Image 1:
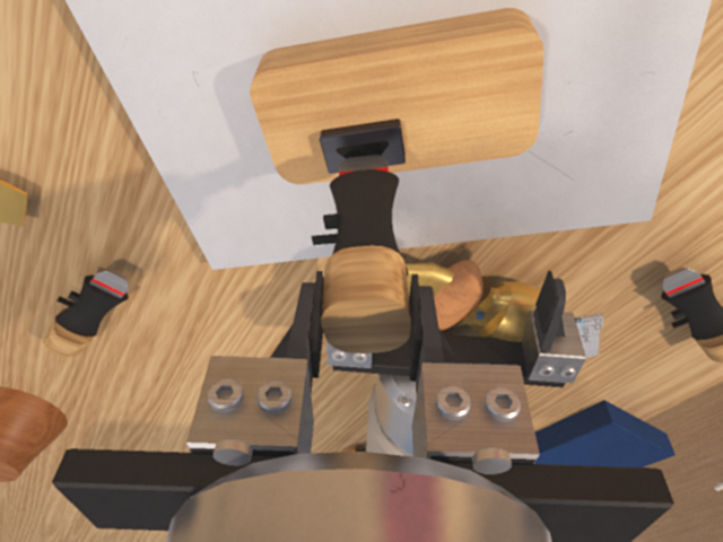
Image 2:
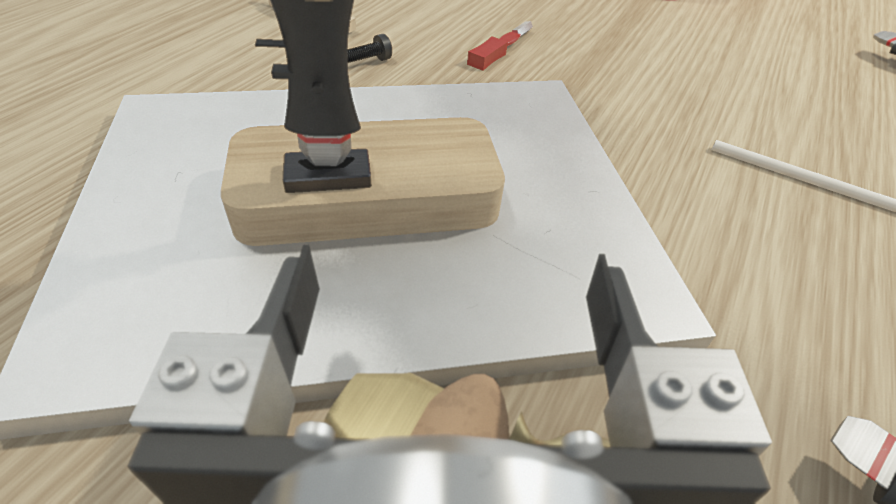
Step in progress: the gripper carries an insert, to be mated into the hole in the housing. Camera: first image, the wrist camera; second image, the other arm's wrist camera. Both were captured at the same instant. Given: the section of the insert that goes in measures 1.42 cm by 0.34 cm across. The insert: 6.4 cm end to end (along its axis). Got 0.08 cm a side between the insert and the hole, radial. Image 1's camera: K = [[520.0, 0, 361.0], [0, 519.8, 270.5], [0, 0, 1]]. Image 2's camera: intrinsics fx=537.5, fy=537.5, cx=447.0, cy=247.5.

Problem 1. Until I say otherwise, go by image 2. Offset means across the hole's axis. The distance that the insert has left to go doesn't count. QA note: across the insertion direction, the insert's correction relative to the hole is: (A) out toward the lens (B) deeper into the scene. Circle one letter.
B

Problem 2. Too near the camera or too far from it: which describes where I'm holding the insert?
Too near the camera.

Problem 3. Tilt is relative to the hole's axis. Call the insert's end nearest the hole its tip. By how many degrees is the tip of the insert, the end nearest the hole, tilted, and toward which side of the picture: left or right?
2° to the left

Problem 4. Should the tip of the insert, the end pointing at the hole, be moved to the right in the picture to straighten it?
Yes

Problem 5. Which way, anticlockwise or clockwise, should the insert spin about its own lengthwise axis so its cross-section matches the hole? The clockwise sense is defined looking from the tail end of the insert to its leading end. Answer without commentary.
anticlockwise

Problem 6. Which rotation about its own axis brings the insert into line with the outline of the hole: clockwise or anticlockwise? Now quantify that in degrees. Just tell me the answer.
4 deg anticlockwise
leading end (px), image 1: (363, 159)
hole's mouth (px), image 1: (363, 151)
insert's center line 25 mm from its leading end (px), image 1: (364, 212)
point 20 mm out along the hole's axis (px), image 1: (361, 192)
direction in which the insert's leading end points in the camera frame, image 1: [-0.01, -0.71, 0.70]
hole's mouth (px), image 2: (326, 163)
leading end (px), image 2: (326, 163)
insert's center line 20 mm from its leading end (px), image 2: (320, 99)
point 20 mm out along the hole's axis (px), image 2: (318, 101)
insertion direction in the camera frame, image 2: [-0.06, 0.69, 0.72]
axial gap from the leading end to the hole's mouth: 1.5 mm
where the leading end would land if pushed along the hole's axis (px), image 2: (326, 167)
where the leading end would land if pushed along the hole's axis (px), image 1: (364, 156)

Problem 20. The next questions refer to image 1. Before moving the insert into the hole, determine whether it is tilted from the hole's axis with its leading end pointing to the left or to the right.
left

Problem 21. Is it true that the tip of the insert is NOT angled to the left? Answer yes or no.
no
